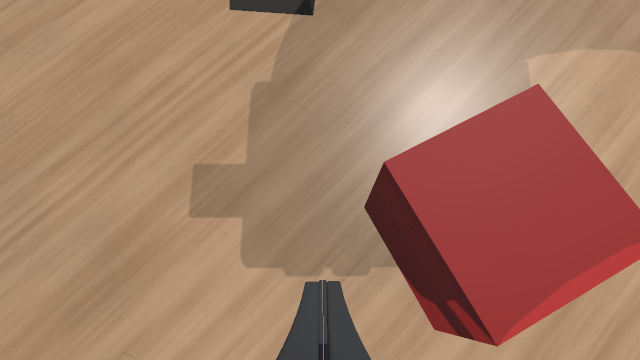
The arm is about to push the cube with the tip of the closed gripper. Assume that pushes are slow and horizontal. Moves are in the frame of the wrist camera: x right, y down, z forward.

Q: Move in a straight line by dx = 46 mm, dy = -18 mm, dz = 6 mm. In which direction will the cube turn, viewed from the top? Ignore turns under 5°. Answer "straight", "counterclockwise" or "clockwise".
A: straight
